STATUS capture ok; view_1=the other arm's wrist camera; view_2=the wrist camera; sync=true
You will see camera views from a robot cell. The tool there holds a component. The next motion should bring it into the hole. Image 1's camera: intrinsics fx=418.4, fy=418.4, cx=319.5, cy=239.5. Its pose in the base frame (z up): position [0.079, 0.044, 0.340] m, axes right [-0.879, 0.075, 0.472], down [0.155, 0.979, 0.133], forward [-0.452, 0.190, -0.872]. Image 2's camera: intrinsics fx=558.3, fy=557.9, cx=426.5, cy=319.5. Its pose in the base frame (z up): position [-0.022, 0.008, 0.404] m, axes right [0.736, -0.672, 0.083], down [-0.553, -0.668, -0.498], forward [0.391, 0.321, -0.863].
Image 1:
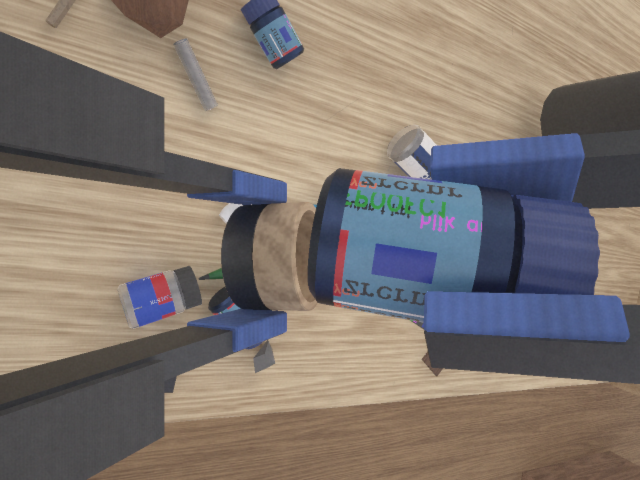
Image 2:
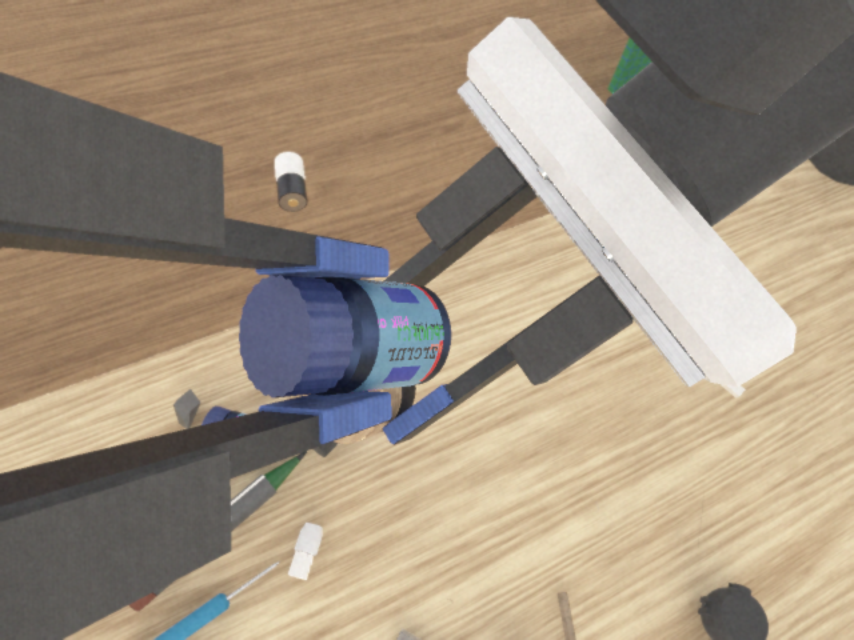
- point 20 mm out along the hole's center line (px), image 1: [369, 255]
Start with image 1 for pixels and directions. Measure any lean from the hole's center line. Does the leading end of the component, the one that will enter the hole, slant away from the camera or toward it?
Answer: toward
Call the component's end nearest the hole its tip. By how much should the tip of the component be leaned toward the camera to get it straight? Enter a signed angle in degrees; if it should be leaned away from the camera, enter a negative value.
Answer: -7.7°
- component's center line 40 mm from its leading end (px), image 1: [513, 264]
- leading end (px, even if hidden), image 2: [416, 334]
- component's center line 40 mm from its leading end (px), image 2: [306, 335]
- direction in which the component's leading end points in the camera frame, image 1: [-0.98, -0.15, 0.15]
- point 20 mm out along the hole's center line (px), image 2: [302, 403]
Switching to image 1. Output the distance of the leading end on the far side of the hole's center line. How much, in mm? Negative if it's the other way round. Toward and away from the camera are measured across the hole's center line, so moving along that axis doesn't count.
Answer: -47.5
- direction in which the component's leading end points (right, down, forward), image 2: [0.64, 0.01, 0.77]
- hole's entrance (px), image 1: [311, 255]
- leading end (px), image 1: [321, 234]
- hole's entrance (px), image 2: [339, 393]
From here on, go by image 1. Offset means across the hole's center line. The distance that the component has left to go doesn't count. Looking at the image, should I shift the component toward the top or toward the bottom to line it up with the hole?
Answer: Shift it toward the bottom of the image.
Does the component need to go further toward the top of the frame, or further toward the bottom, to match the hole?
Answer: Further toward the bottom
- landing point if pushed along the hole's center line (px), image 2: [442, 330]
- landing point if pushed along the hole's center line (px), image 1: [248, 236]
